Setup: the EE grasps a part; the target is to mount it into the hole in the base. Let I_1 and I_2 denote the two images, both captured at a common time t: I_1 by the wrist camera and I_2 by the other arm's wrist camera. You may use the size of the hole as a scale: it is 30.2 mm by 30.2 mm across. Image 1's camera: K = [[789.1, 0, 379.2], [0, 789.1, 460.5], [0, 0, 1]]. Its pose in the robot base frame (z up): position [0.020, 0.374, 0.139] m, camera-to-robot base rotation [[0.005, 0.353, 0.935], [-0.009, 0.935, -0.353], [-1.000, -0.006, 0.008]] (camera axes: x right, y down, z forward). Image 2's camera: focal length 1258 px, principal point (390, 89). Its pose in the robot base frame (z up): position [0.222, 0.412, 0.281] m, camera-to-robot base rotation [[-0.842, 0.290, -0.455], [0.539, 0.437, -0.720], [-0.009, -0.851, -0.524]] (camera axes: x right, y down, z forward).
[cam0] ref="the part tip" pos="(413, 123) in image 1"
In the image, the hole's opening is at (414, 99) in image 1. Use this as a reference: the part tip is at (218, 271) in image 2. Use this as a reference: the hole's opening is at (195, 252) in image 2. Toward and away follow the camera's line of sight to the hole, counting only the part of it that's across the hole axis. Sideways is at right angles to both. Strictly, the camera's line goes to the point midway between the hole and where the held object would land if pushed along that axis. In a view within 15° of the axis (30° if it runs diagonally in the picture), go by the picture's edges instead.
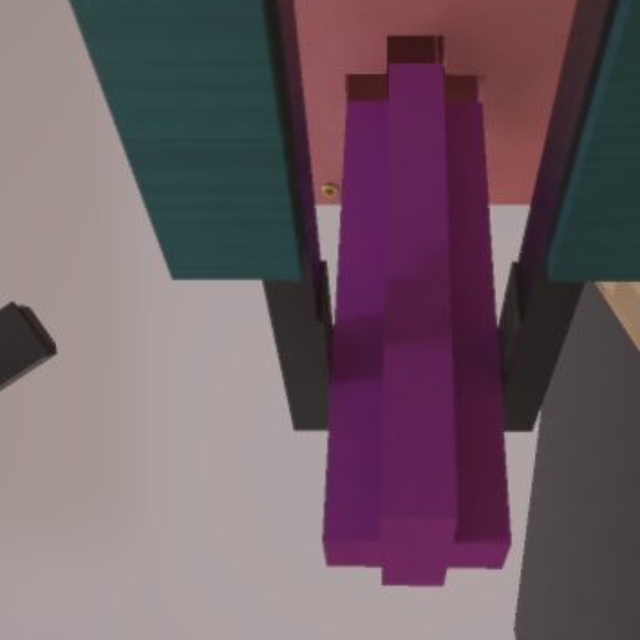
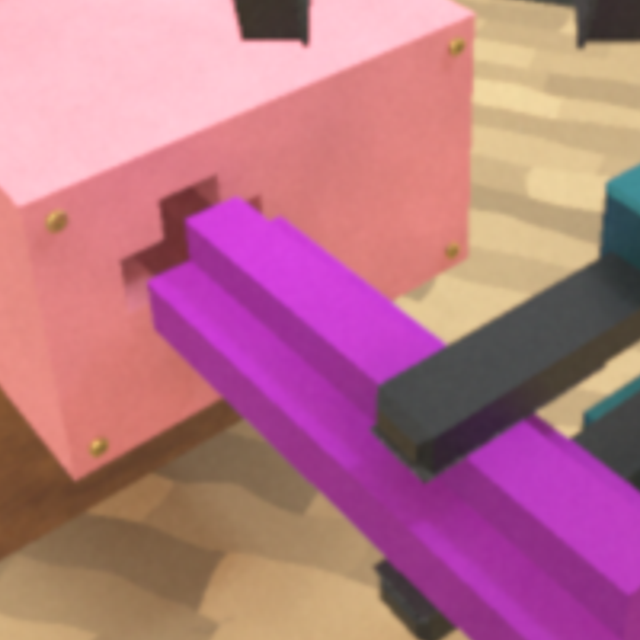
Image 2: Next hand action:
It's lined up and straight, so guide it straight in.

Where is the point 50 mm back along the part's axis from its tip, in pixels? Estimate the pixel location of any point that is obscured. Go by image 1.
(414, 305)

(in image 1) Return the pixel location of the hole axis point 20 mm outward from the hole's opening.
(415, 163)

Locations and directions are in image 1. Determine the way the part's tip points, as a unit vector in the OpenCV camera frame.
[0.02, -0.88, 0.47]

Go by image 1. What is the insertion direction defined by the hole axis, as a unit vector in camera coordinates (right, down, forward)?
[0.01, -0.88, 0.47]

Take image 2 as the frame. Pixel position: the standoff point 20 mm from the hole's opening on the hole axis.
(257, 307)

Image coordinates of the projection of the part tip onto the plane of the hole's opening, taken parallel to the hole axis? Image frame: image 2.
(195, 251)

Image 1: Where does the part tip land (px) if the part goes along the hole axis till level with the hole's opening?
(413, 99)

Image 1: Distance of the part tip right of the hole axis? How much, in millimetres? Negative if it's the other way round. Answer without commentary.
-0.3
